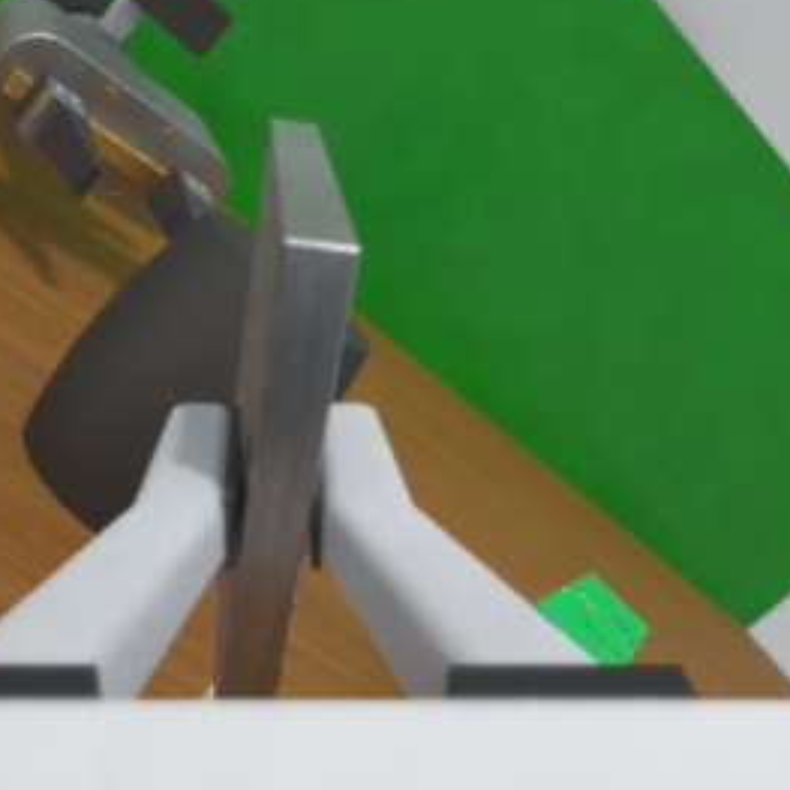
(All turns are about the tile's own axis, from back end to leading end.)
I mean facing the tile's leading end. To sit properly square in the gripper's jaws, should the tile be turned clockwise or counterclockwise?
Clockwise
